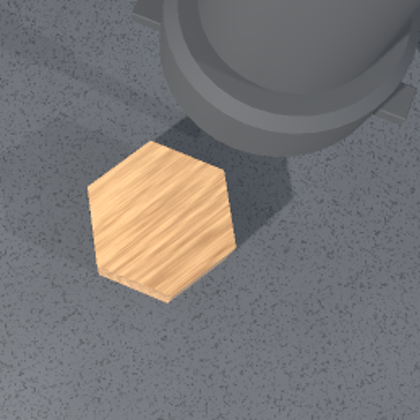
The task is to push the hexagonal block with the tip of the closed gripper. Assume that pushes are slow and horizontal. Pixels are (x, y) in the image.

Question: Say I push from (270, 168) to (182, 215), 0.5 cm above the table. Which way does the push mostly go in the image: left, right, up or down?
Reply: left

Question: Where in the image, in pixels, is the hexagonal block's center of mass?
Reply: (159, 224)

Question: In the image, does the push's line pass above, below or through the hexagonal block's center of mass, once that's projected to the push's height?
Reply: Through it

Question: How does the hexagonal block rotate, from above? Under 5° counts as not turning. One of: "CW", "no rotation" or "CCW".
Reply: no rotation
